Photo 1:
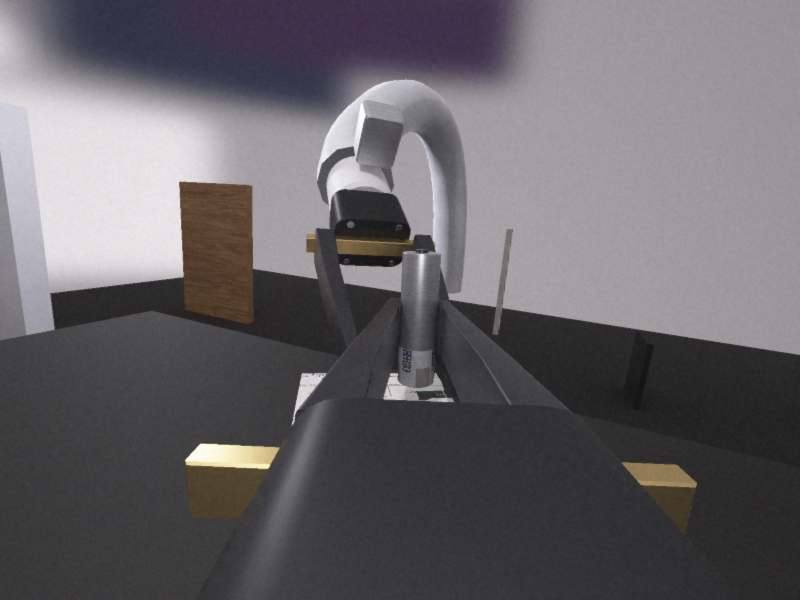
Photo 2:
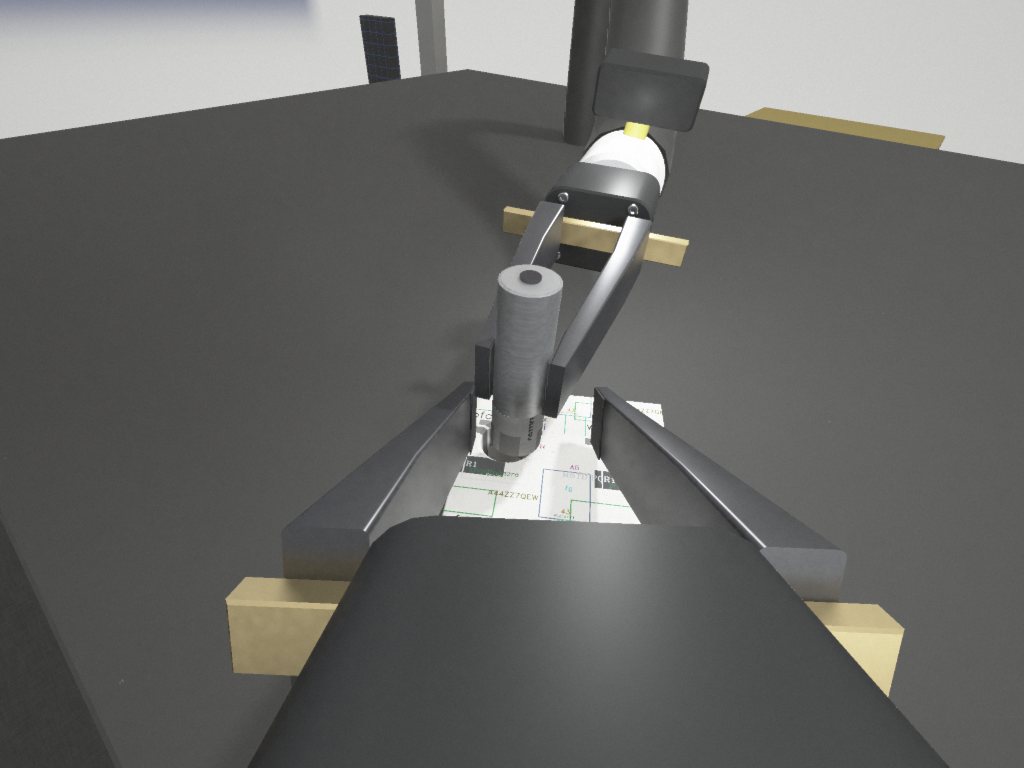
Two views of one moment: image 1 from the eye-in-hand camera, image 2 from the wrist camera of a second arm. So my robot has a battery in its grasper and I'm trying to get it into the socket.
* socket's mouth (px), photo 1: [425, 408]
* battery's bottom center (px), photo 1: [415, 380]
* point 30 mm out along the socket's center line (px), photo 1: [431, 350]
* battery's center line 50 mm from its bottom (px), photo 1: [420, 283]
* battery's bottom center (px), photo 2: [515, 438]
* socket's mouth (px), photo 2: [507, 439]
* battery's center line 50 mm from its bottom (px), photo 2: [526, 324]
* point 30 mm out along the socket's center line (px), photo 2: [508, 381]
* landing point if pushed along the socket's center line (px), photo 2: [514, 457]
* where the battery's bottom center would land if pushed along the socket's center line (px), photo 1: [413, 399]
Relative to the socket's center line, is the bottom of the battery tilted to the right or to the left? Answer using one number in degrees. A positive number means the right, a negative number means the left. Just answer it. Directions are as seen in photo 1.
+2
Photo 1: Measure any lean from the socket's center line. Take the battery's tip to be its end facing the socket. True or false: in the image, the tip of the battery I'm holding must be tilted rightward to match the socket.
False
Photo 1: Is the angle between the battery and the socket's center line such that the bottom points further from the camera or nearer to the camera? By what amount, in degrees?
0°
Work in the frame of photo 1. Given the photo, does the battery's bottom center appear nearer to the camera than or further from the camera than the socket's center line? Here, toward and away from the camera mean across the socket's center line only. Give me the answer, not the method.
further
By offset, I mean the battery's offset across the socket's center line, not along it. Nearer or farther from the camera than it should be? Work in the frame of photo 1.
farther
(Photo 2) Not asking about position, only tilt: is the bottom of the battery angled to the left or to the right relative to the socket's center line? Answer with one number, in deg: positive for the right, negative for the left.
-2
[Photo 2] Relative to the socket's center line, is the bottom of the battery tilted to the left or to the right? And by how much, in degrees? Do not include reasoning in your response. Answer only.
left, 2°
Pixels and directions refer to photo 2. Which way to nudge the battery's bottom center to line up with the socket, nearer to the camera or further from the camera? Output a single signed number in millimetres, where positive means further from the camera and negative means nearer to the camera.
+9
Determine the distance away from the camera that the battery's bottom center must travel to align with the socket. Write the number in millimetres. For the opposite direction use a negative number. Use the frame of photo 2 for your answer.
+9
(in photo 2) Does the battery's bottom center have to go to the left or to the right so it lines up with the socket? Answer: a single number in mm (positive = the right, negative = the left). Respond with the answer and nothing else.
-3
